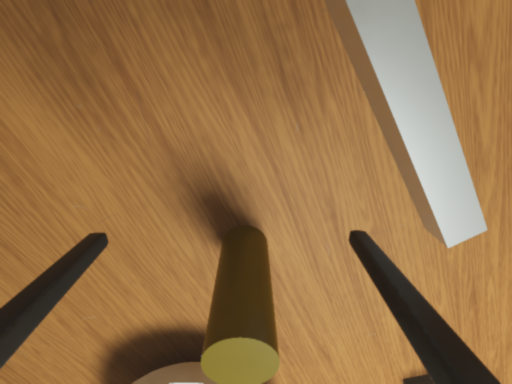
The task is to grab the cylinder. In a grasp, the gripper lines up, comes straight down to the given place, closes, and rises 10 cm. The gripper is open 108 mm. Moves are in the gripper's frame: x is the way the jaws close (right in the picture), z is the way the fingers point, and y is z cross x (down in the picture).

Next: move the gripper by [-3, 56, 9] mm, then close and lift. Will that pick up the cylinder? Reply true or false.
true

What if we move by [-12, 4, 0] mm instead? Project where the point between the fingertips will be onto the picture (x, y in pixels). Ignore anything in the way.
[202, 245]

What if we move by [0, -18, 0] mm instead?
[227, 200]

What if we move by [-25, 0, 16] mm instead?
[181, 219]

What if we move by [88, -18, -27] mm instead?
[493, 234]

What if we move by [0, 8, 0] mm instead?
[230, 251]

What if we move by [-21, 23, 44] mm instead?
[203, 228]

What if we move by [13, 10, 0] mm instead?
[258, 255]
